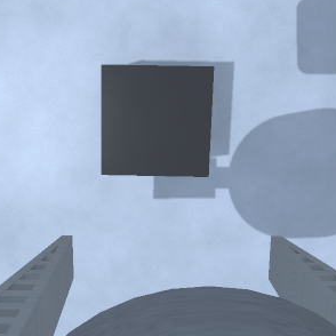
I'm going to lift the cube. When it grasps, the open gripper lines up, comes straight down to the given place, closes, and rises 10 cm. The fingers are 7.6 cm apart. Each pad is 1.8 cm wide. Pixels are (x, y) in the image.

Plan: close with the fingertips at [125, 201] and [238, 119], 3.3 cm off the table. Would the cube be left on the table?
Yes.
